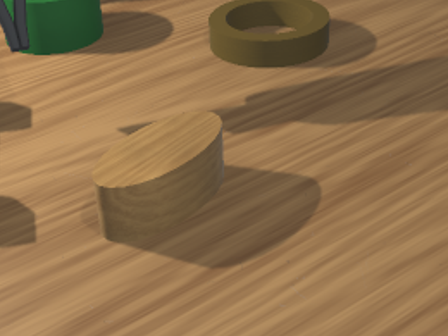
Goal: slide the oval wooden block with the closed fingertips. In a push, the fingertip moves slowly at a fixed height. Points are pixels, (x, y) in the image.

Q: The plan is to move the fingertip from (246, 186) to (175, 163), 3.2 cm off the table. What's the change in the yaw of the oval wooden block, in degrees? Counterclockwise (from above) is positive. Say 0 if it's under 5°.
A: 0
